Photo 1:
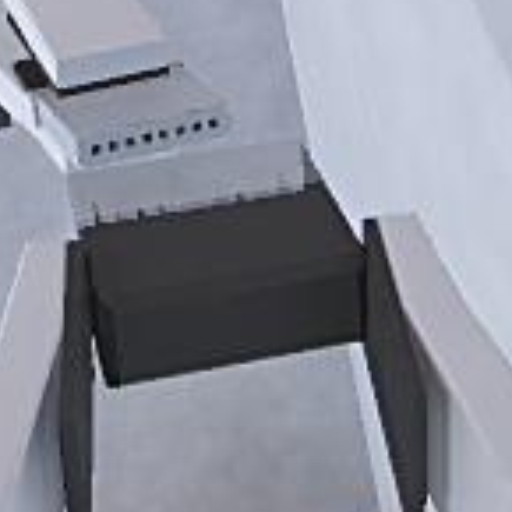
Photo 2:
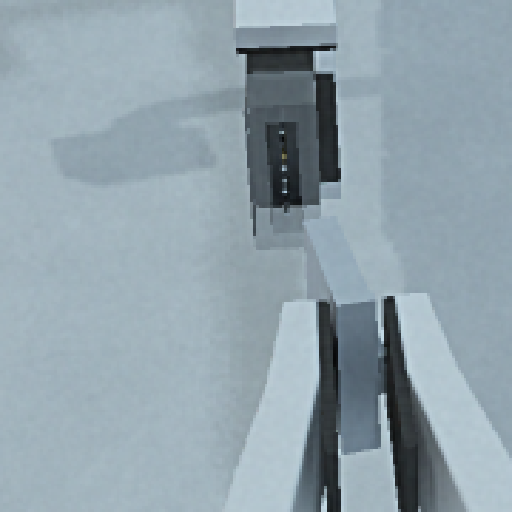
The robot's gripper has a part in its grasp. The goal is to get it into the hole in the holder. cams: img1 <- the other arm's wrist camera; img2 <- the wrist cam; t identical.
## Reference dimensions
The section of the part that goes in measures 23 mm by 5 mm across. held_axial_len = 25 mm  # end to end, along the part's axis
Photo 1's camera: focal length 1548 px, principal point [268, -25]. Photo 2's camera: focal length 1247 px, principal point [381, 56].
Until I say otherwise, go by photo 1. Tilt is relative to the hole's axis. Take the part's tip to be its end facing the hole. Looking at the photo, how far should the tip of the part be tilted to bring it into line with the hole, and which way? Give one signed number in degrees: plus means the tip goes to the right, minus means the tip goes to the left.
-10.1°

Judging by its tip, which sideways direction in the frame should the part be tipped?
Left

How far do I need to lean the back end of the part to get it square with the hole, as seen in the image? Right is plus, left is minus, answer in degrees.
10.1°

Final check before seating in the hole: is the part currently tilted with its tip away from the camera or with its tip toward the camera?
It is tilted with its tip 7.9° toward the camera.

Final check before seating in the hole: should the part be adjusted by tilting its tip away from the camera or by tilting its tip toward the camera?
It should be adjusted by tilting its tip 7.9° away from the camera.

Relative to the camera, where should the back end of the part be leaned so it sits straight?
Toward the camera

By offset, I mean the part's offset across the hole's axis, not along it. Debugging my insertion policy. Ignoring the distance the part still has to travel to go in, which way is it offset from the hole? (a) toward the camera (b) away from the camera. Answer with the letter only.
b

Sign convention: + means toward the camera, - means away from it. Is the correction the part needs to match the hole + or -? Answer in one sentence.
The correction is +.

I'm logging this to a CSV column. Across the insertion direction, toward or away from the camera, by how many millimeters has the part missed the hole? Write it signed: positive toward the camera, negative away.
-5.7
